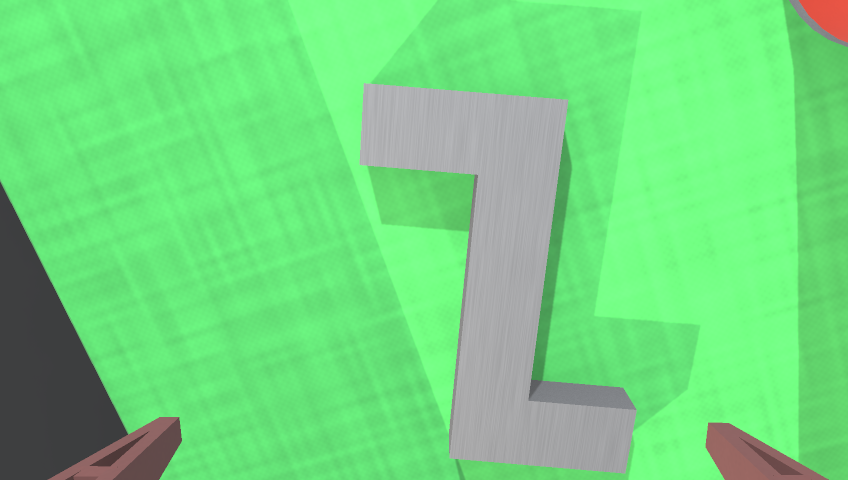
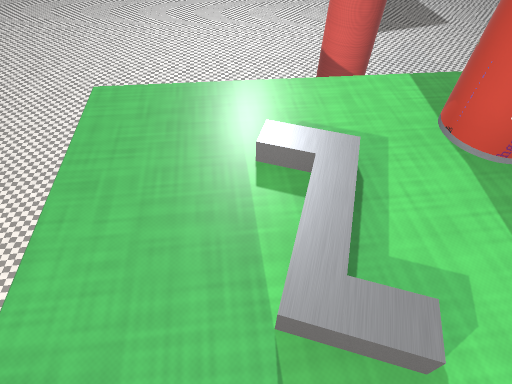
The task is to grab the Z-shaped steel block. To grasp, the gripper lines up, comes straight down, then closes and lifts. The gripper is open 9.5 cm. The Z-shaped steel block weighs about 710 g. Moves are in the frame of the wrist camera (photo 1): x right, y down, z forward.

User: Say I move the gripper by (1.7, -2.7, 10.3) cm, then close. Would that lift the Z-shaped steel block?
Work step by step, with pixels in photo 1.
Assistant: Open fingertips: (344, 262) and (615, 262)
Their height above the table: 0.9 cm
Way in: clear.
The fingers overlap it by 0.8 cm from their tips.
Width at the pads: 2.6 cm
Once gripped, the pads press on it head-on.
Weight: about 710 g
Center of mass: (501, 285), 0.8 cm horizontally from the middle of where it's gripped
The pads can hold that.
Answer: Yes.

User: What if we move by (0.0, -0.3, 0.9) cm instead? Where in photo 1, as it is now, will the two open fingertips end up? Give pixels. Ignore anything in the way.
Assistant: (199, 400) and (684, 404)

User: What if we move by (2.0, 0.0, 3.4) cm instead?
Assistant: (319, 384) and (722, 388)

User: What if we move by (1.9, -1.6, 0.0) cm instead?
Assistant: (284, 341) and (812, 344)

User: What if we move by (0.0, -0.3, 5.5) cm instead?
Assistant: (261, 356) and (611, 359)

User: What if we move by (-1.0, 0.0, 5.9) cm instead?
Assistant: (230, 363) and (571, 366)
